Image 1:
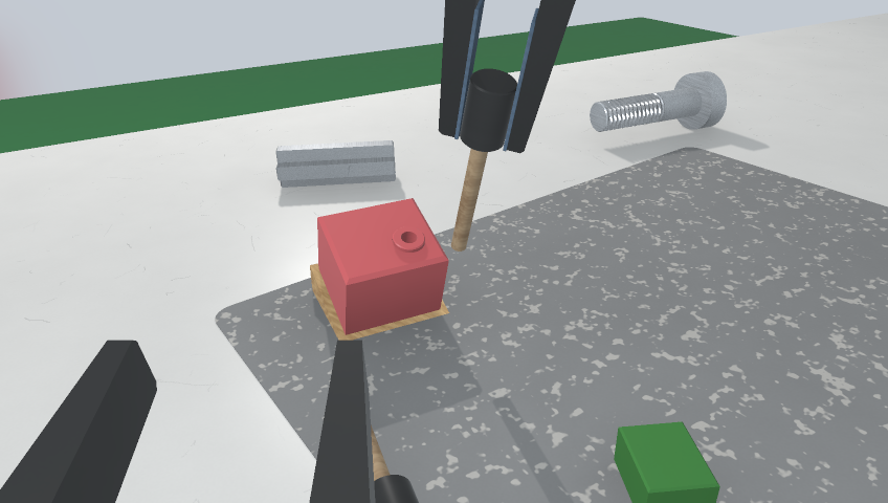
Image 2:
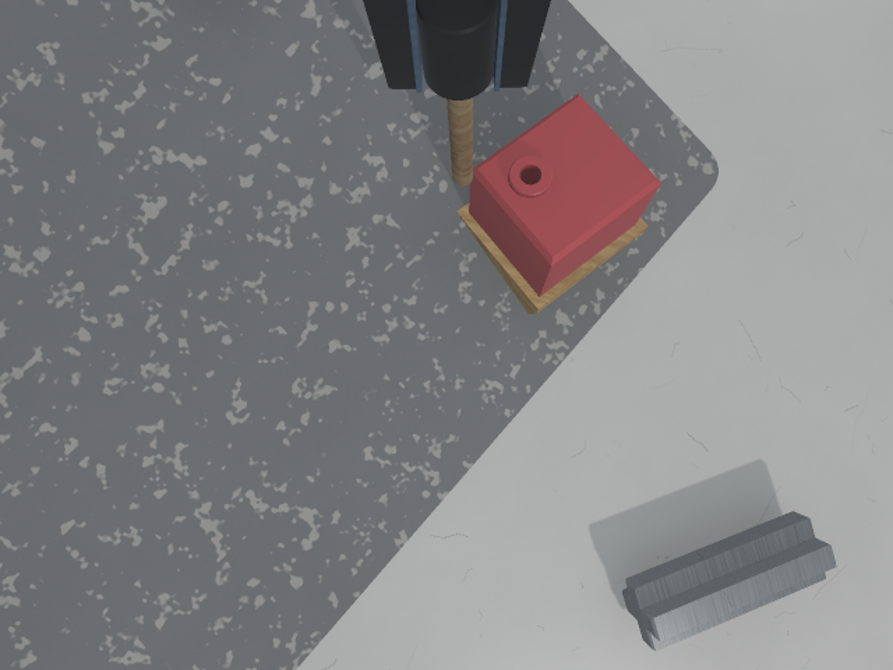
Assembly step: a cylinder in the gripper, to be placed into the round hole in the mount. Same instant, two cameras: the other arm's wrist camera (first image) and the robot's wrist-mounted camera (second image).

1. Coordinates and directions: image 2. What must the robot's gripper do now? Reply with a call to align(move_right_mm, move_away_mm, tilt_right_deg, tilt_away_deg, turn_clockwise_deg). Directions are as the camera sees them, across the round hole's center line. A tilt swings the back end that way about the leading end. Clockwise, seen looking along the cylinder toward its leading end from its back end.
align(18.6, 3.2, 1, 1, 0)
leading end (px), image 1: (458, 245)
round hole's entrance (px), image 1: (409, 237)
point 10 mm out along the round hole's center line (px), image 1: (411, 217)
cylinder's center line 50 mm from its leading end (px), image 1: (482, 135)
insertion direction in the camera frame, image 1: [-0.12, 0.70, 0.71]
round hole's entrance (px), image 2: (530, 174)
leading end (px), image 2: (462, 176)
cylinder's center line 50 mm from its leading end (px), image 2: (458, 66)
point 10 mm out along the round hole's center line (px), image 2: (534, 156)
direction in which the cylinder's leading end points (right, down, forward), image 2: [0.04, 0.22, 0.97]
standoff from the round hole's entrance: 1.2 mm
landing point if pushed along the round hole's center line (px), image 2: (462, 178)
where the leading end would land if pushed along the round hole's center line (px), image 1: (458, 248)
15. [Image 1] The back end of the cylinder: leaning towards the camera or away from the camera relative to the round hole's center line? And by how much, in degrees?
away, 1 degree
